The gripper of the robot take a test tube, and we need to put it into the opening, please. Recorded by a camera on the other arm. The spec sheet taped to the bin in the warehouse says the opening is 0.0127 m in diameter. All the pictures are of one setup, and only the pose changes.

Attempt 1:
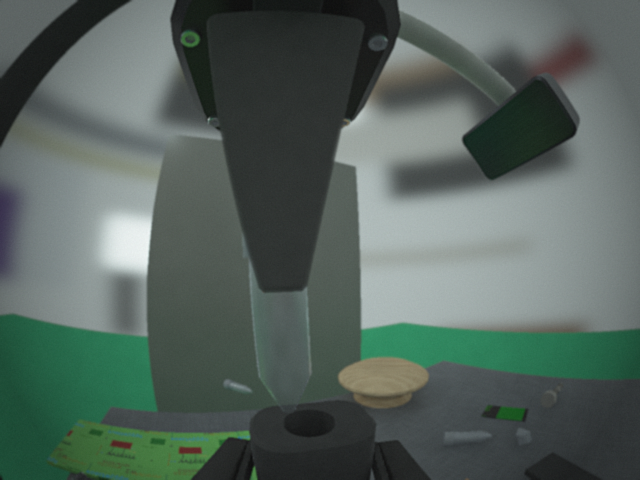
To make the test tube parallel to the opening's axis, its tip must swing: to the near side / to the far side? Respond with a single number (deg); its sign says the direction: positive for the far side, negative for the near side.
-5

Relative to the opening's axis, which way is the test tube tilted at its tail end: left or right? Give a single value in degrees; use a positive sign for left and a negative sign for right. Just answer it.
2

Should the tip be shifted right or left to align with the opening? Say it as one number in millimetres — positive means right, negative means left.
4.7
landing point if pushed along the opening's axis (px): (289, 424)

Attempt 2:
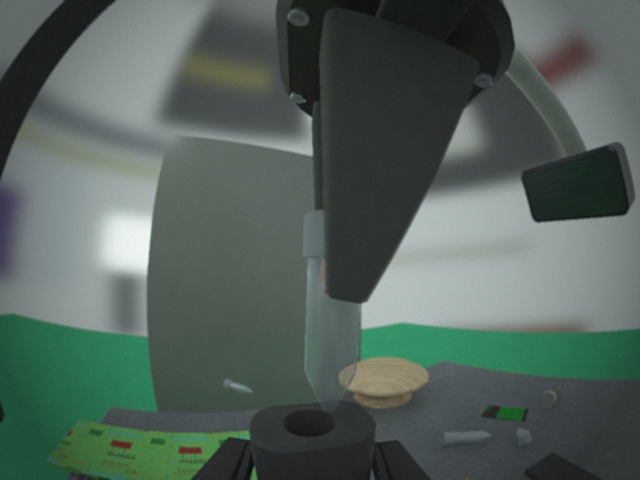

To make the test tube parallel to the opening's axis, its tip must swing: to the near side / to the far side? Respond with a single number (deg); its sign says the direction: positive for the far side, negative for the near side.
-1

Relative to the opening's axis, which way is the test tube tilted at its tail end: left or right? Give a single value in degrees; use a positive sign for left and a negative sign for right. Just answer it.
-2

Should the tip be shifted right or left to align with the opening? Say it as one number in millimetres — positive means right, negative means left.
-4.6
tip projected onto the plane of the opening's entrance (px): (328, 421)

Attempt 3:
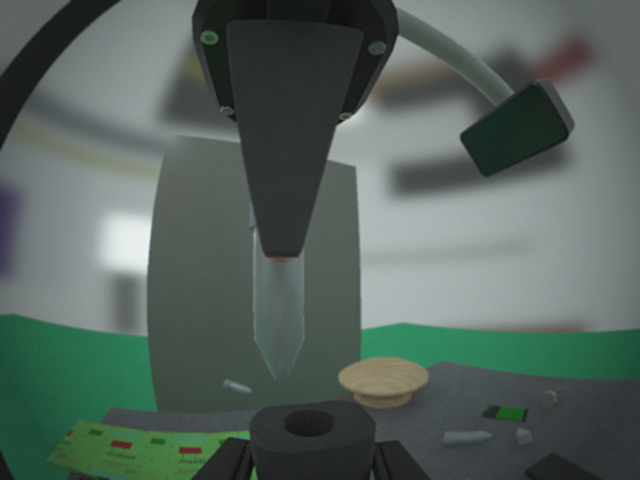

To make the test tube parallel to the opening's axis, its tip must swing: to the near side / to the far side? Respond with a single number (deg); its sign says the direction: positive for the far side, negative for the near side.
0

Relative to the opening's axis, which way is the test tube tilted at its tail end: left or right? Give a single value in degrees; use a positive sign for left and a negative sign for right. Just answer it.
0

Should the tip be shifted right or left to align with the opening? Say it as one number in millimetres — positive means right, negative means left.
6.3
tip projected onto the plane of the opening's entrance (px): (283, 415)
